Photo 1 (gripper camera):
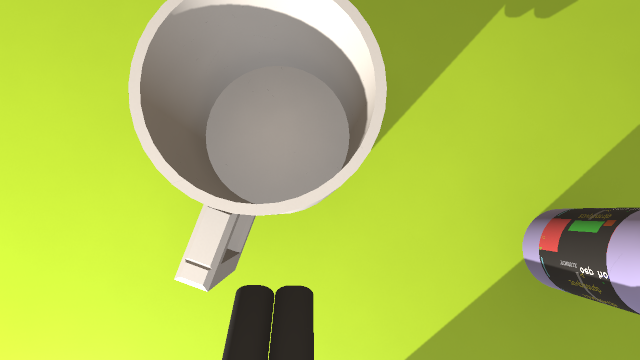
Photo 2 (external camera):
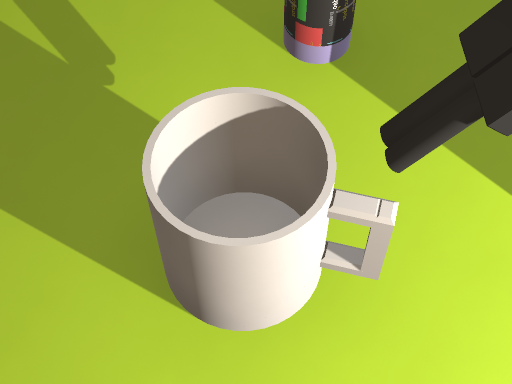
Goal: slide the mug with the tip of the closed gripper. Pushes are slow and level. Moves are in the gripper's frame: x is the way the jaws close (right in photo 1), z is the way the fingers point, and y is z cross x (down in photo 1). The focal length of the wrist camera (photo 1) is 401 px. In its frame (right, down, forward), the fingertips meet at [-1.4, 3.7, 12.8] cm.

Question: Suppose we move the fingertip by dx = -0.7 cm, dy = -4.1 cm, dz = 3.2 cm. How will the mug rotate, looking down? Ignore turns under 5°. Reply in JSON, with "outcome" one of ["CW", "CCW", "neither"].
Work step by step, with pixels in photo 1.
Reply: The push goes from [274, 294] to [258, 132].
In photo 1, it goes mostly up.
The center of mass is at [267, 134]. Projected to the push's height, it's at [255, 110].
The push's line passes through the center of mass.
Pushing up, through the center of mass, slides it with almost no turn.
Answer: {"outcome": "neither"}

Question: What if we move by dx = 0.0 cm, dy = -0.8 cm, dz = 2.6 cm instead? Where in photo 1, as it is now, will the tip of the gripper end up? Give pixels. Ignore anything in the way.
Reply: [279, 222]

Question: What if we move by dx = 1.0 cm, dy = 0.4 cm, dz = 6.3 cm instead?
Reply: [308, 193]

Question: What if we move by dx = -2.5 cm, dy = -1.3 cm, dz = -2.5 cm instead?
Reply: [166, 335]

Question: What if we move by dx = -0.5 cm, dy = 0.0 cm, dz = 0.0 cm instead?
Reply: [259, 294]

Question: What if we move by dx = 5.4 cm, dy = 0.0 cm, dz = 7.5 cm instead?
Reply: [400, 173]

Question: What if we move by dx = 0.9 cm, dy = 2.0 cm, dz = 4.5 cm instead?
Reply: [304, 245]
